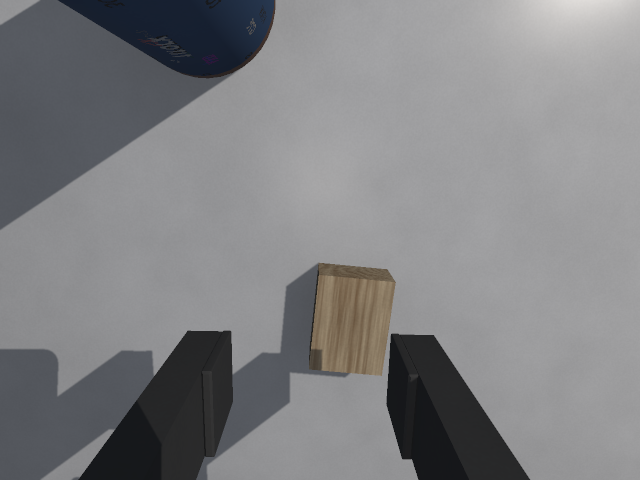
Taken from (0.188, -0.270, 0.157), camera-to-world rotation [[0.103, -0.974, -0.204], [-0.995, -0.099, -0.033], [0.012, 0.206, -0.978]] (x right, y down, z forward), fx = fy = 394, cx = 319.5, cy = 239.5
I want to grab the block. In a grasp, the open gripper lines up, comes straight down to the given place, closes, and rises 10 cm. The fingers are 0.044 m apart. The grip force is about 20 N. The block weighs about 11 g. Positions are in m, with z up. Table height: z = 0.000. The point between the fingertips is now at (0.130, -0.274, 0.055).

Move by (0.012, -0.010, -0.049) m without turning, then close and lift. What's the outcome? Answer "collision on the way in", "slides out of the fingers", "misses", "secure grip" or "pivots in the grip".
secure grip

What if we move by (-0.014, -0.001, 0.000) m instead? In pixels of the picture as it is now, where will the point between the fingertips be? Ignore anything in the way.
(310, 411)

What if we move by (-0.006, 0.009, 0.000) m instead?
(277, 384)

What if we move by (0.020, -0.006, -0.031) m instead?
(334, 270)

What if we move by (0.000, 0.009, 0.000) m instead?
(277, 364)

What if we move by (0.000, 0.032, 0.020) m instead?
(170, 399)

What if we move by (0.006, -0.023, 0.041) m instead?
(441, 467)
